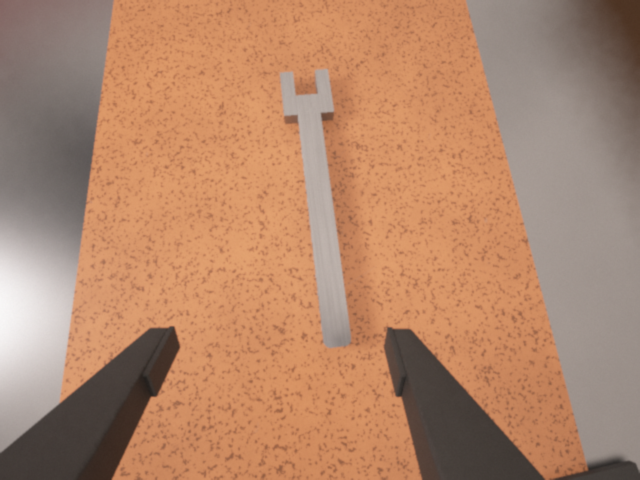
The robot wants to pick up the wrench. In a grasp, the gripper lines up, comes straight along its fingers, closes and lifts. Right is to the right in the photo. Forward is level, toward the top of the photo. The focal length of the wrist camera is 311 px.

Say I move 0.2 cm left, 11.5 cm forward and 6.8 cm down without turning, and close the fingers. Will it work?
No
